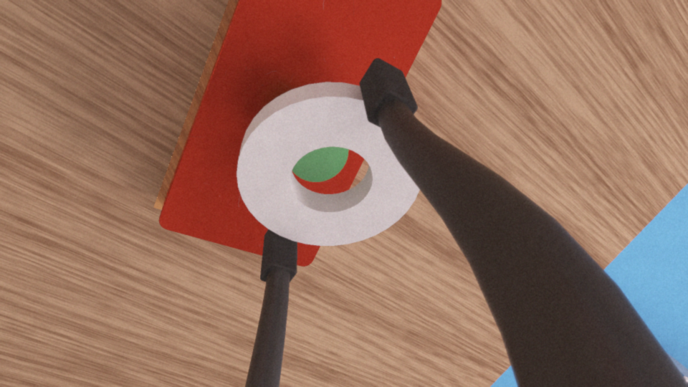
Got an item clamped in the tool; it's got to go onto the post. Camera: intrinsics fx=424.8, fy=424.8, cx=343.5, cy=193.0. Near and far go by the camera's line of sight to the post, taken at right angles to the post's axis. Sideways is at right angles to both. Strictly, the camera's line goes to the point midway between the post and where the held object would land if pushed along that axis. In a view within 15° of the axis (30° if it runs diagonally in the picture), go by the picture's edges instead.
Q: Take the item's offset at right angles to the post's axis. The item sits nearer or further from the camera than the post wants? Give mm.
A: Further, 2.0 mm.
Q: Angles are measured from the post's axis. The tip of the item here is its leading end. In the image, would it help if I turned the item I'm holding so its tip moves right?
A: No
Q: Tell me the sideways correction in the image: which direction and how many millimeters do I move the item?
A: Left, 1.5 mm
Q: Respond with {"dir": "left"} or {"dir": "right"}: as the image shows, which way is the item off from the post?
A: {"dir": "right"}
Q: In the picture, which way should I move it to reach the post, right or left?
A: left
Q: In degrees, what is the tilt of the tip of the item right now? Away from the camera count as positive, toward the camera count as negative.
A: -8.7°
